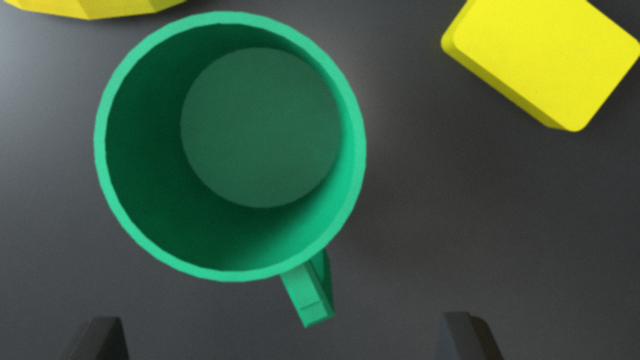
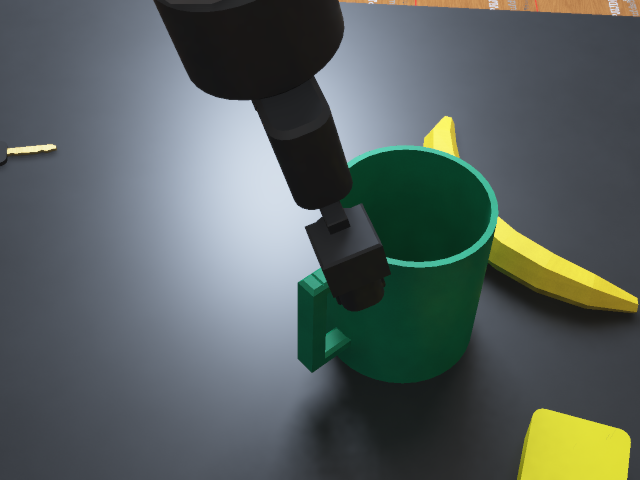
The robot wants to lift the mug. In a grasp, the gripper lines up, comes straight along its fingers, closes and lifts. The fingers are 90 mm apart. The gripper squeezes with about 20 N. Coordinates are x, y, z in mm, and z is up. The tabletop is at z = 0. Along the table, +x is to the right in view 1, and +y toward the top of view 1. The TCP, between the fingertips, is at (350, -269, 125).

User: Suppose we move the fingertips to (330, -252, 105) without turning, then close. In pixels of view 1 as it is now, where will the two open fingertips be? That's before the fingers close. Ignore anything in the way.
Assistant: (86, 264) and (365, 261)

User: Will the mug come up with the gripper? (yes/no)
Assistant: no
